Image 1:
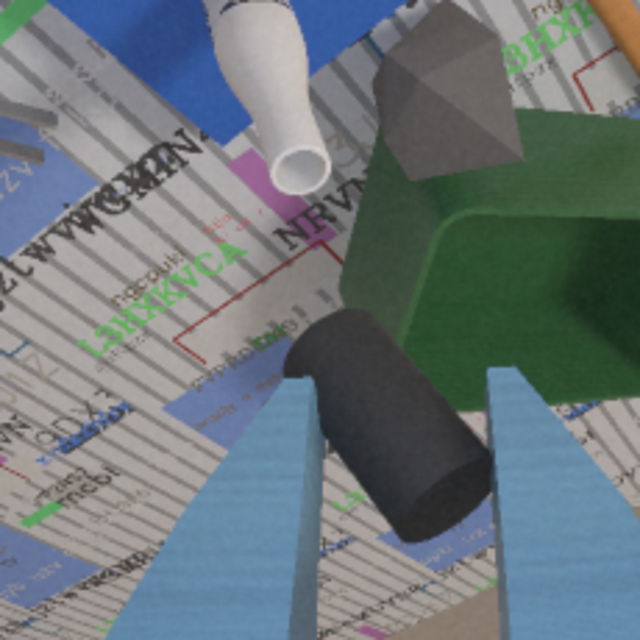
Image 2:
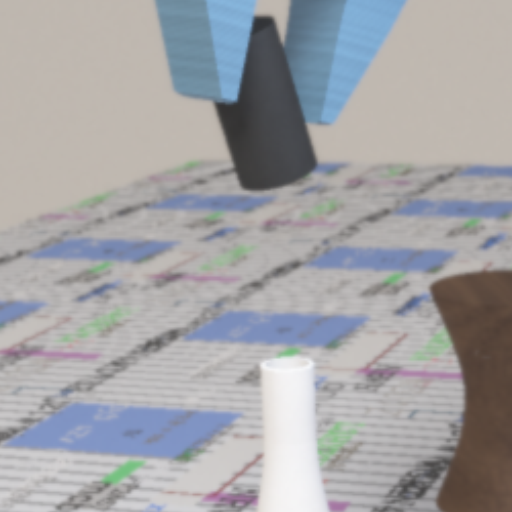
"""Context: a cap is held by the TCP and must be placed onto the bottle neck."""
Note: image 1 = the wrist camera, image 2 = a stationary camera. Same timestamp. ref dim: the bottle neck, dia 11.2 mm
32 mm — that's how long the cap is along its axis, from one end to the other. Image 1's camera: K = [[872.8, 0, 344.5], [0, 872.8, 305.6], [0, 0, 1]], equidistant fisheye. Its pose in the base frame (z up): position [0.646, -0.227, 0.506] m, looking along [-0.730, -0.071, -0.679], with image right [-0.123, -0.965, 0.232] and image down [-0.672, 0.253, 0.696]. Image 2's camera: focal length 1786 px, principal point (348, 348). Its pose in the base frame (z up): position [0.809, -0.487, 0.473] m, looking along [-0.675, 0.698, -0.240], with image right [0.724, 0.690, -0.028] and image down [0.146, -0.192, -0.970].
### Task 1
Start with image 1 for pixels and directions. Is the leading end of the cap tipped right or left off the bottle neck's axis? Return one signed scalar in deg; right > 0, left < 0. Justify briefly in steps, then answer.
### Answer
Leading end at (330, 350)
30 mm back along its center line: (444, 494)
If it were straight, that would be at (381, 516)
The difference has a component of 67.5 px right
At about 7.55 px/mm, that's 67.5 / 7.55 = 8.9 mm
Its tail end leans asin(8.9 / 30) = 17° that way, so its leading end points left
So: -17
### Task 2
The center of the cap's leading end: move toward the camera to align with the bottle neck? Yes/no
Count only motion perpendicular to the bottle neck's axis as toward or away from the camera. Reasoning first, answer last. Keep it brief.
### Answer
Image 1: leading end at (330, 350), bottle neck at (301, 171)
Image 2: leading end at (279, 174), bottle neck at (287, 363)
Let g be the gap along the axis, d the offset away from image 1's camera, and s the offset to the right in image 1
s ≈ -4.4 mm
In image 1 it looks 27.0 mm out along the axis: 0.61 g + 0.79 d + 0.02 s = 27.0
In image 2 it looks 39.0 mm out along the axis: 0.97 g + 0.16 d - 0.18 s = 39.0
Solving: g = 38.7 mm, d = 4.4 mm
So: yes
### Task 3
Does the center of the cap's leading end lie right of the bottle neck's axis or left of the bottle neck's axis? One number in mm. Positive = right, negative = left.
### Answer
-4.4
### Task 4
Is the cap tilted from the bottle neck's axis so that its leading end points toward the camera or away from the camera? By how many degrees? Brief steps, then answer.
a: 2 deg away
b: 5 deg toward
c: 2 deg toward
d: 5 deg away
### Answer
If it were straight, the cap would be seen about 50° from end-on
It's seen about 55° from end-on
Its tail end leans 55 - 50 = 5° away from the camera, so its leading end points toward the camera
So: b
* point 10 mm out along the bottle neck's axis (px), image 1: (312, 205)
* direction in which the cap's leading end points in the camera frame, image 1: [-0.52, -0.62, 0.59]
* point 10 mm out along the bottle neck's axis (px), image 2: (285, 316)
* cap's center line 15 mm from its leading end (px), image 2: (258, 107)
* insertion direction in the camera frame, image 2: [0.03, 0.97, 0.24]
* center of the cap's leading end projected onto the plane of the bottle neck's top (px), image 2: (285, 356)
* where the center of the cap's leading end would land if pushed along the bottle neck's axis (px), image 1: (283, 195)
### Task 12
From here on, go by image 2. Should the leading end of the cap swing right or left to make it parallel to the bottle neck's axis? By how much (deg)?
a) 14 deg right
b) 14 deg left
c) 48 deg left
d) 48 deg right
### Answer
b
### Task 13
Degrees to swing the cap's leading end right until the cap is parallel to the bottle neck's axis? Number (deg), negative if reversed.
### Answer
-14
